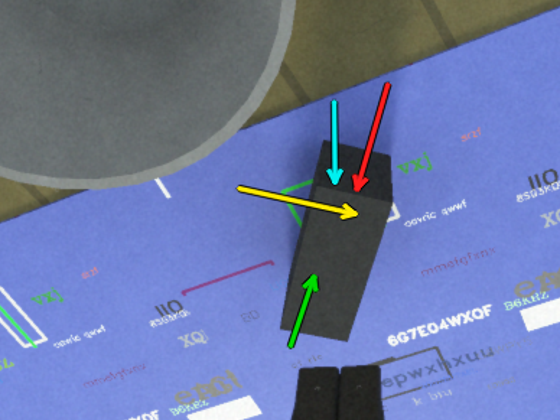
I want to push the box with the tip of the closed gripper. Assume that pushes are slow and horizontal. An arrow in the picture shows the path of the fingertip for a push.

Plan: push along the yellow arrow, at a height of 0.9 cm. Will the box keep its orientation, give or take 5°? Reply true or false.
false
